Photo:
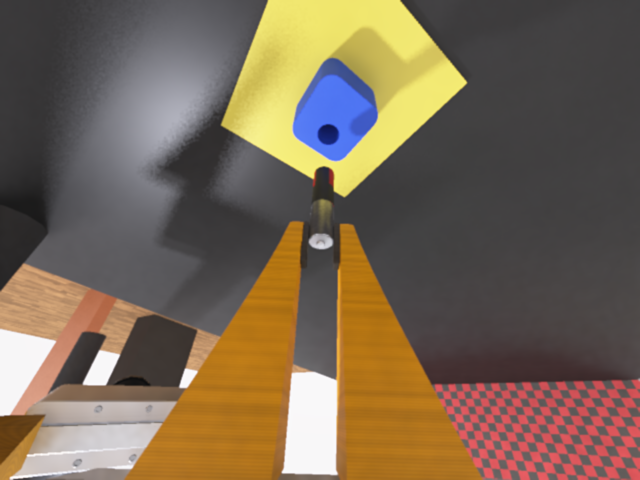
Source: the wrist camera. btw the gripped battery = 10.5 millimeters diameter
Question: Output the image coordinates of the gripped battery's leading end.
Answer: (324, 174)

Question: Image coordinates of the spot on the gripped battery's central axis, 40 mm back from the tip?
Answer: (321, 234)

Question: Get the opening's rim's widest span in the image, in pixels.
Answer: 22 px

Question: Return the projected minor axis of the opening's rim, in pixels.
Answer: 21 px

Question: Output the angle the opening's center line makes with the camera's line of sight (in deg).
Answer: 30 deg

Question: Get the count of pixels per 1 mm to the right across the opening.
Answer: 1.8

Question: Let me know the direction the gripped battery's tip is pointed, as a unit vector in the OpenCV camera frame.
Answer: [0.03, -0.82, 0.57]

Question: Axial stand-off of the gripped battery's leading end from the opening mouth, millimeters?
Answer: 22.7 mm

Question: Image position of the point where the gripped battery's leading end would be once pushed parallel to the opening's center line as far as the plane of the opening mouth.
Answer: (325, 148)

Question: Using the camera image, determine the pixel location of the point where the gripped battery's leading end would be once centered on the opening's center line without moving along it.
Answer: (327, 160)

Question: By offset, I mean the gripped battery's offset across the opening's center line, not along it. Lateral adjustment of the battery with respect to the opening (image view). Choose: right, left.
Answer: Right

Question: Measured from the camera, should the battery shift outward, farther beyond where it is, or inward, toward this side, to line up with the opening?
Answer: Inward

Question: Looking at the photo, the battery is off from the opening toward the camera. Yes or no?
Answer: No
